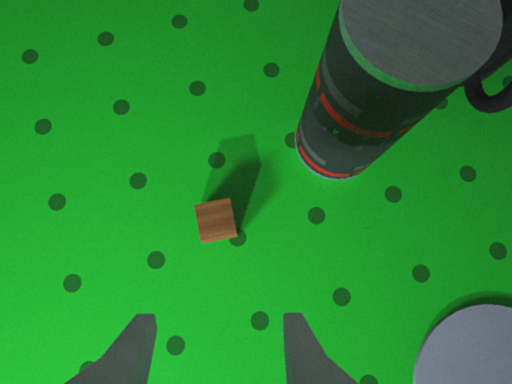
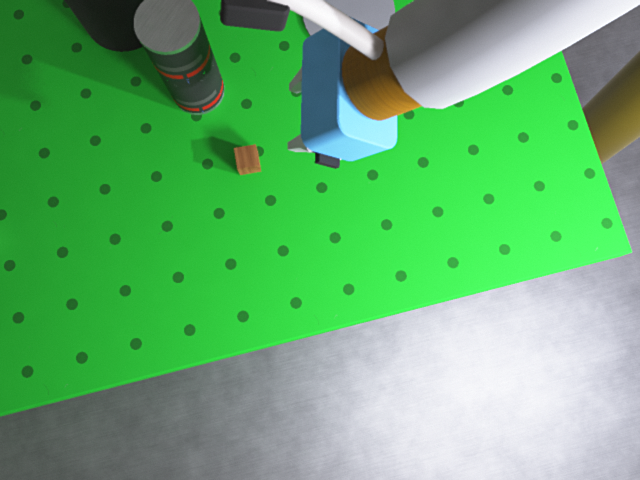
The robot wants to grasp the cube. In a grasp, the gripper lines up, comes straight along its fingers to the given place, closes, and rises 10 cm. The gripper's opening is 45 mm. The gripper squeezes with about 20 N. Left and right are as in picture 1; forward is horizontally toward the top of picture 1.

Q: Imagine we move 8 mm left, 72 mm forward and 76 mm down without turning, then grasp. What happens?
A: The fingers miss it, and close on air.
